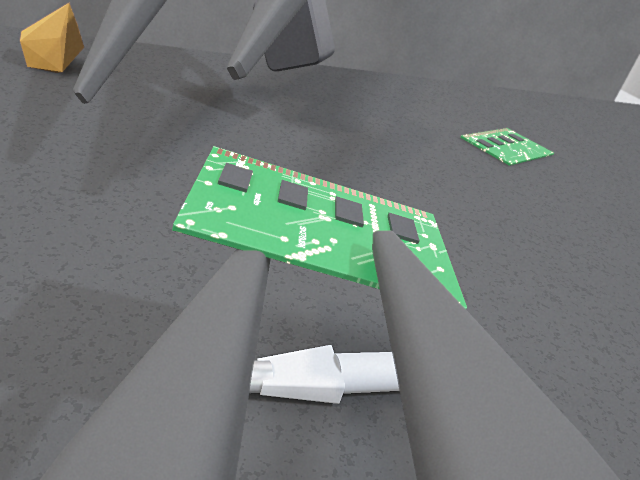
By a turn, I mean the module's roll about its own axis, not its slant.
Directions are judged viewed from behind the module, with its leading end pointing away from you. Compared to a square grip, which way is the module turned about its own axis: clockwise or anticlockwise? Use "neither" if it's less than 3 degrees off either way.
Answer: Clockwise
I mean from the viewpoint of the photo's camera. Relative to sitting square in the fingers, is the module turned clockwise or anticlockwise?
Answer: Clockwise
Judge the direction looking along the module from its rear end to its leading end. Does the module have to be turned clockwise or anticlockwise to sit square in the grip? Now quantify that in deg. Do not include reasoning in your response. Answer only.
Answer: 19 degrees anticlockwise
